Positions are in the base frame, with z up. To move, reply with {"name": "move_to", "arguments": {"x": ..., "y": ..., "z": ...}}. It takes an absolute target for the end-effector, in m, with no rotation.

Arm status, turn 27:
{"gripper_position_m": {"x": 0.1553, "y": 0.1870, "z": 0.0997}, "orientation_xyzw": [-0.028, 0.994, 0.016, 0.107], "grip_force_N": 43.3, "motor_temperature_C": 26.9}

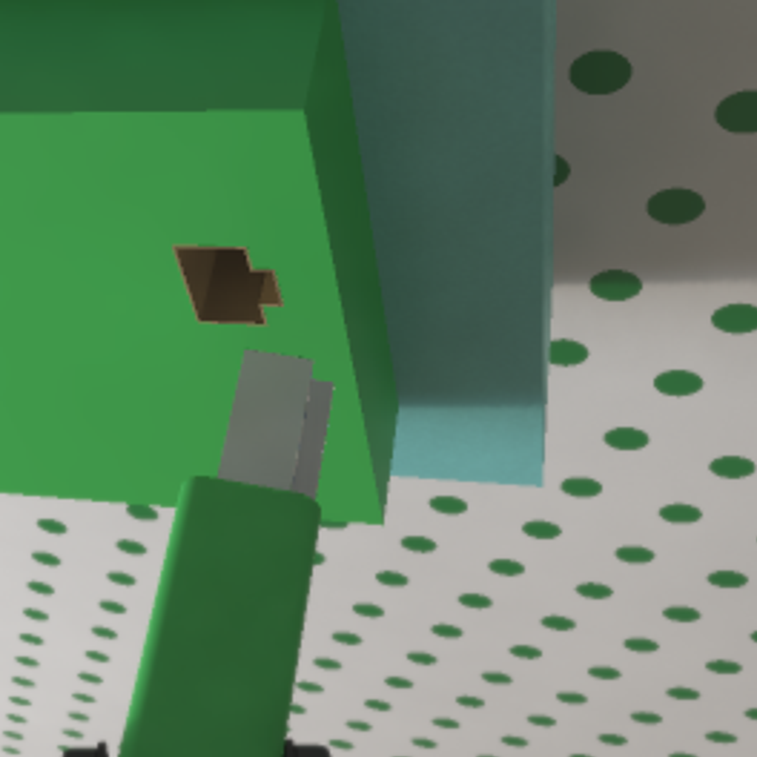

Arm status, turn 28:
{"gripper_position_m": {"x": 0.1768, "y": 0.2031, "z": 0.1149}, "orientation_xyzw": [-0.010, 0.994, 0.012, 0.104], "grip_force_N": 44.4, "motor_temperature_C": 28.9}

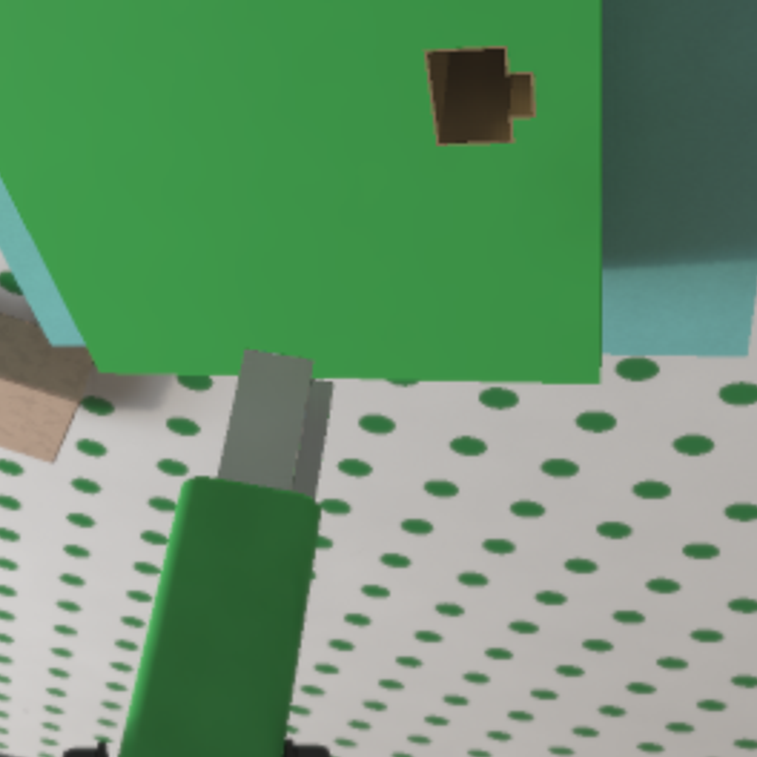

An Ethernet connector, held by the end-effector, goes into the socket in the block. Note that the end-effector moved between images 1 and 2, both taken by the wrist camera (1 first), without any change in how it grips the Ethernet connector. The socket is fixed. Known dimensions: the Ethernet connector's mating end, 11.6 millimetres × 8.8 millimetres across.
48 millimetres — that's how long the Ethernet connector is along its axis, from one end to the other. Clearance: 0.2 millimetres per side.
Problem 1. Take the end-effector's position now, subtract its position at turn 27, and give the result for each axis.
{"x": 0.0215, "y": 0.0161, "z": 0.0152}

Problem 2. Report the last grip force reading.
44.4 N

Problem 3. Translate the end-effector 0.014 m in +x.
{"name": "move_to", "arguments": {"x": 0.1908, "y": 0.2031, "z": 0.1149}}
